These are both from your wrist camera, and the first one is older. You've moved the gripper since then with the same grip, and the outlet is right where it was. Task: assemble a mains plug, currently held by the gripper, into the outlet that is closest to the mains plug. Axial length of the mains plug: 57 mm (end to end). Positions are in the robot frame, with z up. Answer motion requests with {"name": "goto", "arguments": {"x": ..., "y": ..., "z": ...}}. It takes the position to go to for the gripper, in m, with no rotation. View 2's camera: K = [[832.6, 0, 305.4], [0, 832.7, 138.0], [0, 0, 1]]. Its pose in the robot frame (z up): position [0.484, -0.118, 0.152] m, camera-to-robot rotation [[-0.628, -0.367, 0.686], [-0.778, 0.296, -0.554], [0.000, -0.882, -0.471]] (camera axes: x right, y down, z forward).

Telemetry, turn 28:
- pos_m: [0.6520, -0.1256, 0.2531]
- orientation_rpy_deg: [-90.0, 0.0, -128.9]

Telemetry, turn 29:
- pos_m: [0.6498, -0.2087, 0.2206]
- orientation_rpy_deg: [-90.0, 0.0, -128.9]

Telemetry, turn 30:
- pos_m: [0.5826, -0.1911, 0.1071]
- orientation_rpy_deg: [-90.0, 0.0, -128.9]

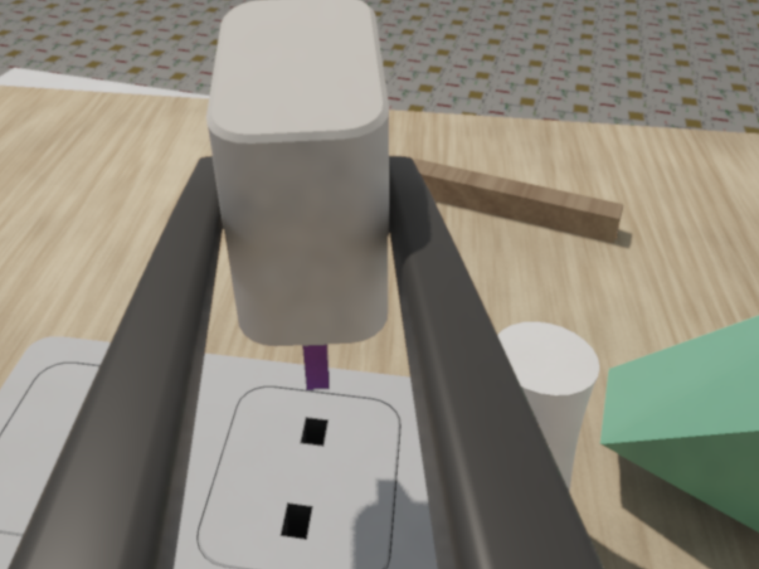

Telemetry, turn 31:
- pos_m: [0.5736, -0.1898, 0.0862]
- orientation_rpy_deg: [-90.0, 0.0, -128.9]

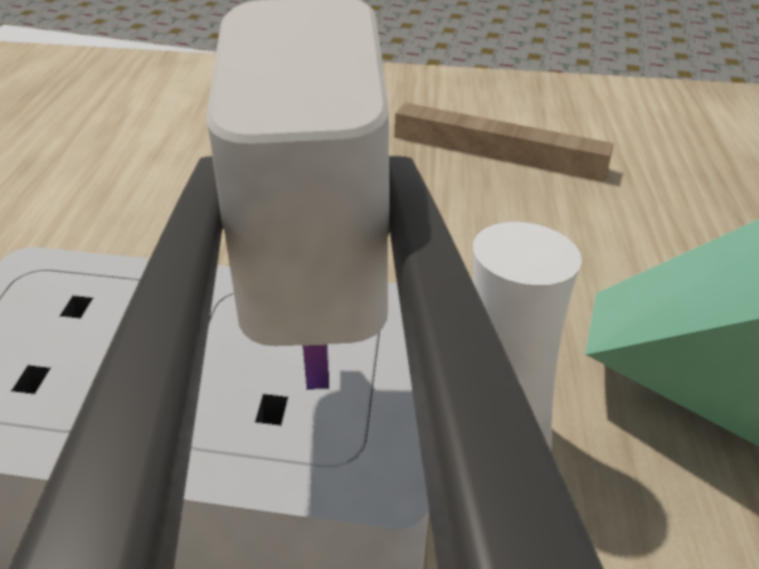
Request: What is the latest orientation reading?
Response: [-90.0, 0.0, -128.9]

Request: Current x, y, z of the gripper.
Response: [0.5736, -0.1898, 0.0862]

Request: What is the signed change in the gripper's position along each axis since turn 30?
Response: [-0.0090, 0.0013, -0.0209]
